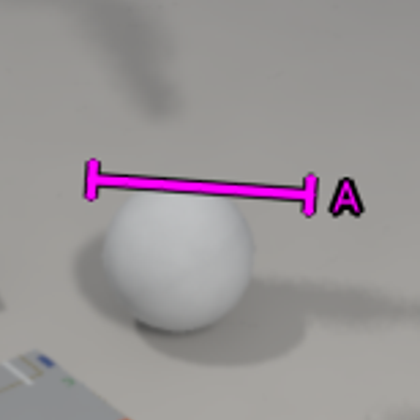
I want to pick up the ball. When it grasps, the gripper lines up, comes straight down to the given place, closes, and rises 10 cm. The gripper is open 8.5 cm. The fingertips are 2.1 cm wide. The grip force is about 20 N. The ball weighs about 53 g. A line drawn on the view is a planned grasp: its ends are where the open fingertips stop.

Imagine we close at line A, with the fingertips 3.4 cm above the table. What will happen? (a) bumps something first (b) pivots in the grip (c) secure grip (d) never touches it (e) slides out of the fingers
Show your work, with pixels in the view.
Open fingertips: (92, 179) and (309, 195)
Way in: clear.
Between the pads: nothing. They close 0.5 cm to the side of it.
Answer: d
